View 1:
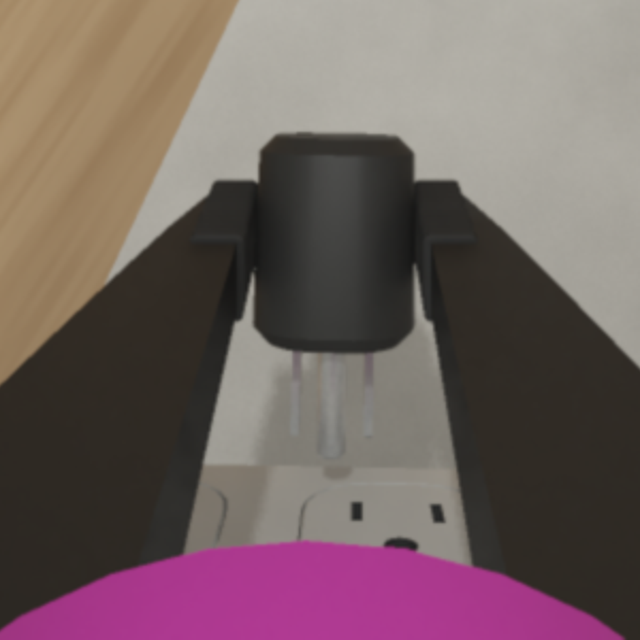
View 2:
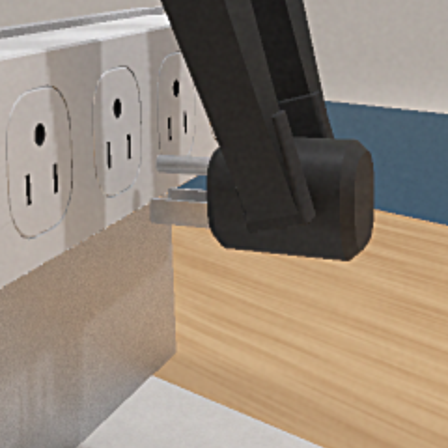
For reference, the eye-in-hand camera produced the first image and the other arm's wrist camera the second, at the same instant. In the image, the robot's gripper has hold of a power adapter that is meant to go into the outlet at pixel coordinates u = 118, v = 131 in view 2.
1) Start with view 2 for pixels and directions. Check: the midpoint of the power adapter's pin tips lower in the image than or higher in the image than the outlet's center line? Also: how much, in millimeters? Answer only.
Lower, 13.5 mm
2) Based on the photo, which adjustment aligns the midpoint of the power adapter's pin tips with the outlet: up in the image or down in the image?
Up
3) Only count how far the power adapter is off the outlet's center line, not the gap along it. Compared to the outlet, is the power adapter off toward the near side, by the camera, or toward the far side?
Toward the far side, 13.7 mm.
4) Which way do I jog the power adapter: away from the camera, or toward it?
toward
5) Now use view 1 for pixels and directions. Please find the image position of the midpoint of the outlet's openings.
(398, 527)
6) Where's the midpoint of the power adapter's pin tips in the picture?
(331, 442)
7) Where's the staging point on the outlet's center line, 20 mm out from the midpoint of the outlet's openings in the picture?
(399, 381)
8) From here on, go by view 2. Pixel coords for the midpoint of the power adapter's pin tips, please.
(159, 185)
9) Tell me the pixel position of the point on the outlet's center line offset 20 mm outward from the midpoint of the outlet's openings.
(195, 133)
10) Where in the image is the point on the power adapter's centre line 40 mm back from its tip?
(319, 197)
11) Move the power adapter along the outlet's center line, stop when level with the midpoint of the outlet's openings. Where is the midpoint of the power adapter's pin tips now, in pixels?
(137, 184)
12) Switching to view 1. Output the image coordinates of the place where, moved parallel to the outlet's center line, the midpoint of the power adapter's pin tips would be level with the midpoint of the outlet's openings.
(330, 482)
